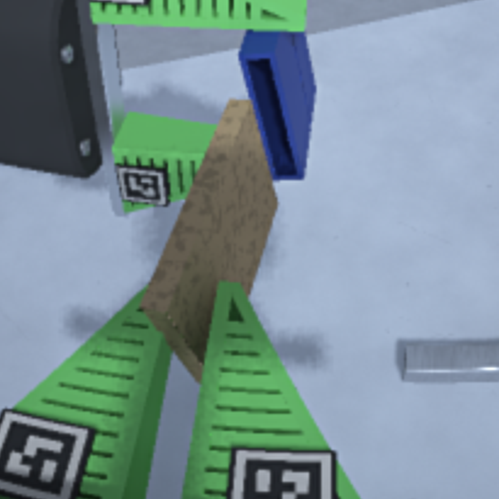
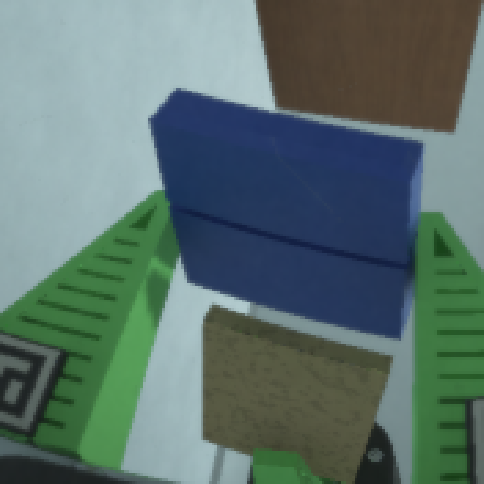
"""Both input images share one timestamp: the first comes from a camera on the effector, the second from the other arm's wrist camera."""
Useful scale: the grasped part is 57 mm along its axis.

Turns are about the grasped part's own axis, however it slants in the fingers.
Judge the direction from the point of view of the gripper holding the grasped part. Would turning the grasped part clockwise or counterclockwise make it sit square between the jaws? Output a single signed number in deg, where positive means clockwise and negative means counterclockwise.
+9.9
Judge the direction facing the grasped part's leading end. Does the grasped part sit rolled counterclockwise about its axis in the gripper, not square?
No
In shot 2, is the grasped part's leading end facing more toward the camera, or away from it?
Toward
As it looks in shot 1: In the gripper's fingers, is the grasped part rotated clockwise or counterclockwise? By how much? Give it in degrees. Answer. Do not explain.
Counterclockwise, 9.9°
